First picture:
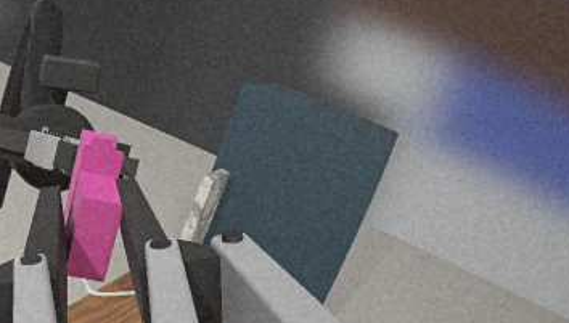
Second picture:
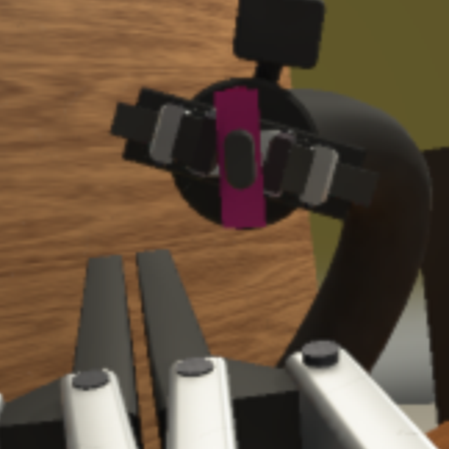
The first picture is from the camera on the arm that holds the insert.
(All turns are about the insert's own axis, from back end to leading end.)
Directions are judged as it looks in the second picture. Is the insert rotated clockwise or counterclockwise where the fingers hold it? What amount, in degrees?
19° counterclockwise

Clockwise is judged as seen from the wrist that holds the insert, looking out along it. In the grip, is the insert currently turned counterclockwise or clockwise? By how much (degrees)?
19° clockwise
